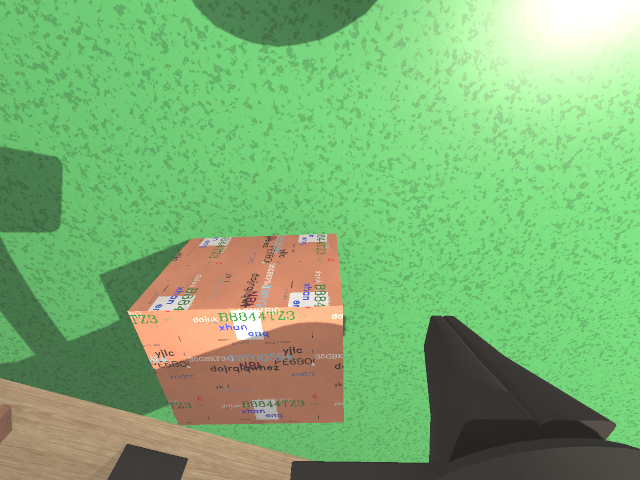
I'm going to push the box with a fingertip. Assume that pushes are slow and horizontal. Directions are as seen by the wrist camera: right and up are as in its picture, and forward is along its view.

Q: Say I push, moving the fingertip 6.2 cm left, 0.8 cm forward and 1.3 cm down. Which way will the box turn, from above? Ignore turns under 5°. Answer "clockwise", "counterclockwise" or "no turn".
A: no turn

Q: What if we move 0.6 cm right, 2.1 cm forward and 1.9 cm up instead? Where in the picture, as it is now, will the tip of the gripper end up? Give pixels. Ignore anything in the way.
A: (432, 275)

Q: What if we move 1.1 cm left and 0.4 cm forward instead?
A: (406, 327)

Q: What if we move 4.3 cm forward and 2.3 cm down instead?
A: (406, 348)

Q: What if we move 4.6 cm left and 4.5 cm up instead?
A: (321, 217)

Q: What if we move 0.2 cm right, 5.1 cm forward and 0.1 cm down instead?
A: (404, 304)

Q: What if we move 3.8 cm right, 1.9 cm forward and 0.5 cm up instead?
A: (503, 307)

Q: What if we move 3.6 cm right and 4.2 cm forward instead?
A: (473, 306)
